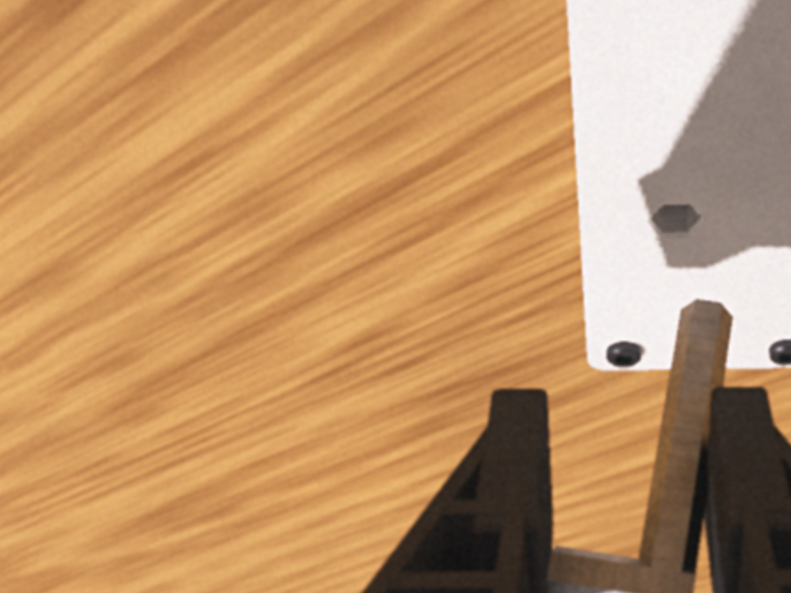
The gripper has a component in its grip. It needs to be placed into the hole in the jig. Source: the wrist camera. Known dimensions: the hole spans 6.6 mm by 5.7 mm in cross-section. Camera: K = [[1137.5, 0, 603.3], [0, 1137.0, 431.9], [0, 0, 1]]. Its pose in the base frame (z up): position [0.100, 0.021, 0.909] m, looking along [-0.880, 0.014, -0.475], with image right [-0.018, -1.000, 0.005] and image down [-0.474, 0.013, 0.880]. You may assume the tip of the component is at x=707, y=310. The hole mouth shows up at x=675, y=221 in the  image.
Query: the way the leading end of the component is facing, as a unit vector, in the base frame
[0.07, -0.18, -0.98]
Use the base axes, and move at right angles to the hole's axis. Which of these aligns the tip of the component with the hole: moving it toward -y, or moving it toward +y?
+y
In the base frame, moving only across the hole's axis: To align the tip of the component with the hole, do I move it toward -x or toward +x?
-x
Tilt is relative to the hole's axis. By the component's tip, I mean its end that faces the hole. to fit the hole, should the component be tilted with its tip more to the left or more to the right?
left
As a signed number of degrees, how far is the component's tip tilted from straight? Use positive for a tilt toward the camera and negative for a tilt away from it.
+3.4°
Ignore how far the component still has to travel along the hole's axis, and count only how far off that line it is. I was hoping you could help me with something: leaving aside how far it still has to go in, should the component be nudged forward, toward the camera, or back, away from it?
back
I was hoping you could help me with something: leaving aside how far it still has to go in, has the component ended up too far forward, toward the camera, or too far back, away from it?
forward
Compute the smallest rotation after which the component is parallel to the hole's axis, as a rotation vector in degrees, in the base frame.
[10, 4, 0]
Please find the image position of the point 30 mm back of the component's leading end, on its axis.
x=669, y=551
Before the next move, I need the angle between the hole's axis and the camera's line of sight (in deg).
51.3°
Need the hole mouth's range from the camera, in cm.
14.8 cm
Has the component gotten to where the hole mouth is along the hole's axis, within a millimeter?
no
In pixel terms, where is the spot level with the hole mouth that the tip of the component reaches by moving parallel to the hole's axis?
x=700, y=198
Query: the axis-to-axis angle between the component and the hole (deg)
11.1°
